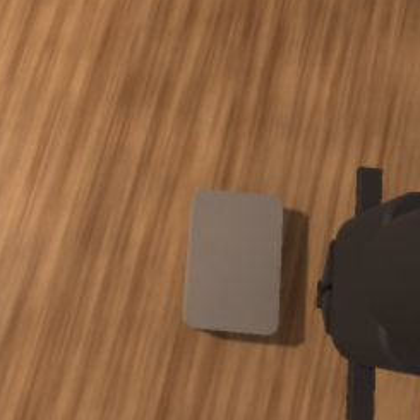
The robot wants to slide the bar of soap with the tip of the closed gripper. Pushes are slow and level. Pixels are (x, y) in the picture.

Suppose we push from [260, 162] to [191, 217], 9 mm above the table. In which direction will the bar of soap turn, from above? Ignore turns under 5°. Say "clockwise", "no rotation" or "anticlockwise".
anticlockwise
